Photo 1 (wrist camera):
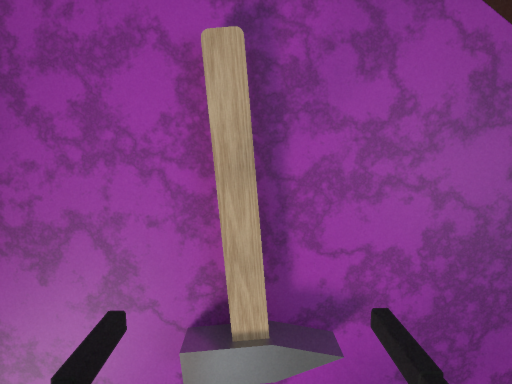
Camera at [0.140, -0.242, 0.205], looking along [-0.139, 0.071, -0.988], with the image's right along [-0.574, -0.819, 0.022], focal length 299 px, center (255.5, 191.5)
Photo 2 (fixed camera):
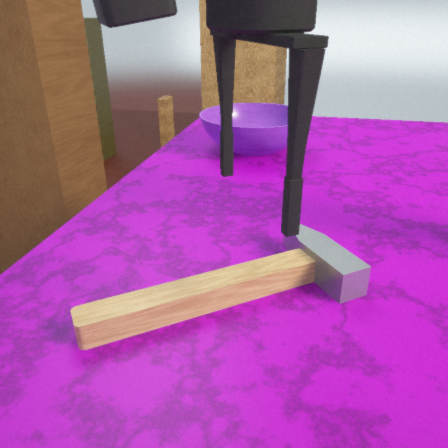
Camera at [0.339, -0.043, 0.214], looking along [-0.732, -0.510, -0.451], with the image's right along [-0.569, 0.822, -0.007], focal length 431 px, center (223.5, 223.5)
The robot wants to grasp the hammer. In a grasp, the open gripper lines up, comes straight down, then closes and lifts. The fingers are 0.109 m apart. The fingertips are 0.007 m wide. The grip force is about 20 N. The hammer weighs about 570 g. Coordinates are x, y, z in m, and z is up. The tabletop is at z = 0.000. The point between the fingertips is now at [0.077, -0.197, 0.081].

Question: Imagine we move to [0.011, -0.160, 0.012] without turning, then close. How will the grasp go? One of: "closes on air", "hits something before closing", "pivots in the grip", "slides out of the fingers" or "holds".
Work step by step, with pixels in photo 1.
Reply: Open fingertips: [183, 361] and [335, 358]
Their height above the table: 0.012 m
Way in: clear.
The fingers overlap it by 0.015 m from their tips.
They meet a corner or a slope.
That's too steep for friction to hold.
Answer: slides out of the fingers

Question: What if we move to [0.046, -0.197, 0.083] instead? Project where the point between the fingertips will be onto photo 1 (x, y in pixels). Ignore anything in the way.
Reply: [288, 371]

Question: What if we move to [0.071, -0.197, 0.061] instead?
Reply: [255, 304]
